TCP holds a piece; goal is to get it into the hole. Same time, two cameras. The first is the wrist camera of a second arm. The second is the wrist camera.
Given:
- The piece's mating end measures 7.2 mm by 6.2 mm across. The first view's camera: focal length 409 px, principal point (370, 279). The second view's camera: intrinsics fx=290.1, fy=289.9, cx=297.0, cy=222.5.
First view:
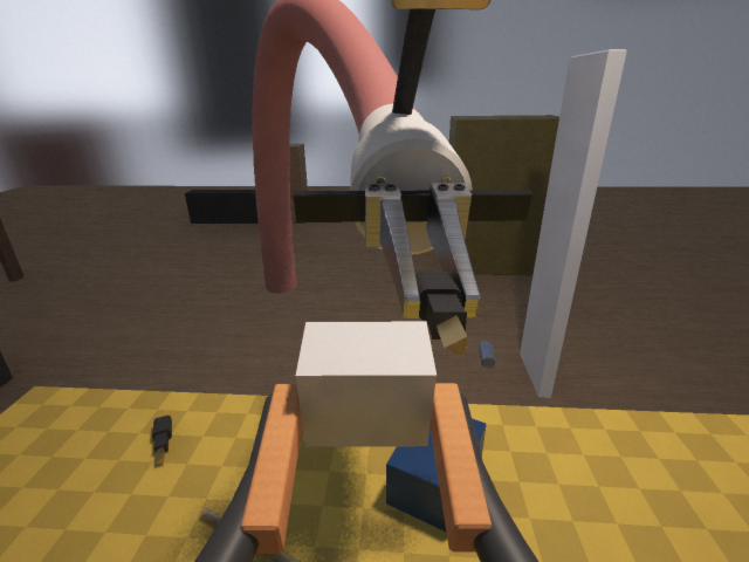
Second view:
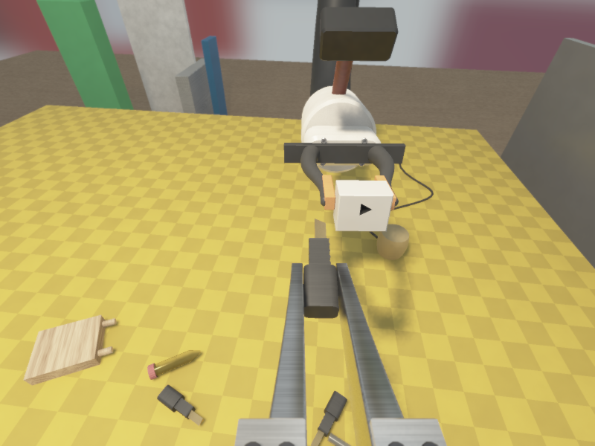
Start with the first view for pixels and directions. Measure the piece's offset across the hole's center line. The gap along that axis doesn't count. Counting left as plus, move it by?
24.4 mm

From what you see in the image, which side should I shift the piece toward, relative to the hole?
The left

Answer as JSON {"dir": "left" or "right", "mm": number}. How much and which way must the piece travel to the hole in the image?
{"dir": "left", "mm": 24.4}

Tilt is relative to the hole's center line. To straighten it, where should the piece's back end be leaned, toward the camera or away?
It should be leaned toward the camera.

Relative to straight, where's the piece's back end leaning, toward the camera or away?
It's leaning away from the camera.

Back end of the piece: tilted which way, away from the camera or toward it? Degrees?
Away from the camera, 15°

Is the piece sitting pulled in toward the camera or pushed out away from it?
Pushed out away from the camera, 9.6 mm.

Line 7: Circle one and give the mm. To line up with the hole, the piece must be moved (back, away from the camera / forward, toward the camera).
Forward, toward the camera, 9.6 mm

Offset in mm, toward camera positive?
-9.6 mm
